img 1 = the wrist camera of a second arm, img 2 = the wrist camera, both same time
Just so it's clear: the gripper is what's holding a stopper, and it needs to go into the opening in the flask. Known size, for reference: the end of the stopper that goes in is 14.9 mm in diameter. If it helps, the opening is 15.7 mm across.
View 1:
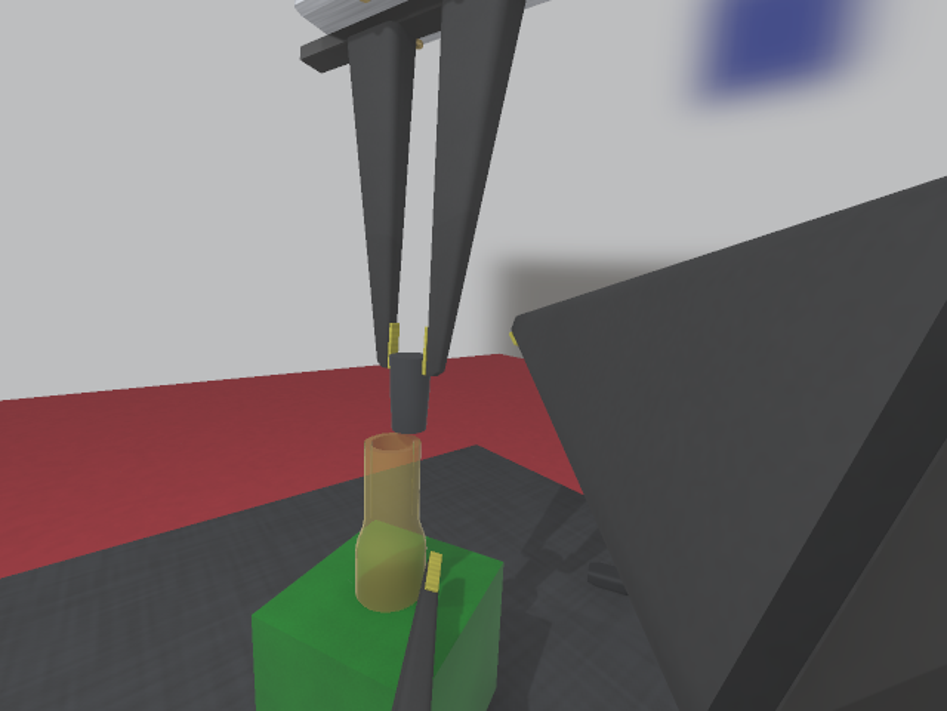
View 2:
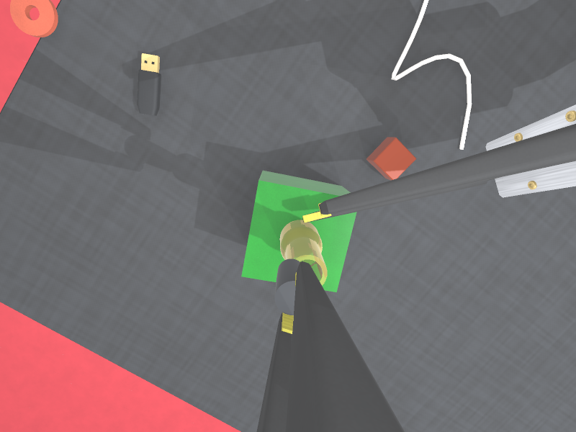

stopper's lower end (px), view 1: (409, 428)
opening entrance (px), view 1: (392, 442)
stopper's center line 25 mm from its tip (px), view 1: (410, 364)
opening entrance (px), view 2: (307, 273)
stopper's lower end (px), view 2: (290, 271)
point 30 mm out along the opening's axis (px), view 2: (313, 302)
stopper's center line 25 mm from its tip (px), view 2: (293, 294)
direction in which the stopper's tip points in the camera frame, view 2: [-0.05, -0.23, 0.97]
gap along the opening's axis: 3 mm
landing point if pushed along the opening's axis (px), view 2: (290, 268)
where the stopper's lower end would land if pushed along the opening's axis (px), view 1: (408, 435)
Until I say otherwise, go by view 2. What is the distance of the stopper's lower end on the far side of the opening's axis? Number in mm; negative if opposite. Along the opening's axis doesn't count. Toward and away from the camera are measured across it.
-4
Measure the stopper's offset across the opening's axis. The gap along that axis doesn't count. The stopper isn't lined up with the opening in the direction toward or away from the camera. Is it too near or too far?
Too near
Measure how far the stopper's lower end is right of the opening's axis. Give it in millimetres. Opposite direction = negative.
-8
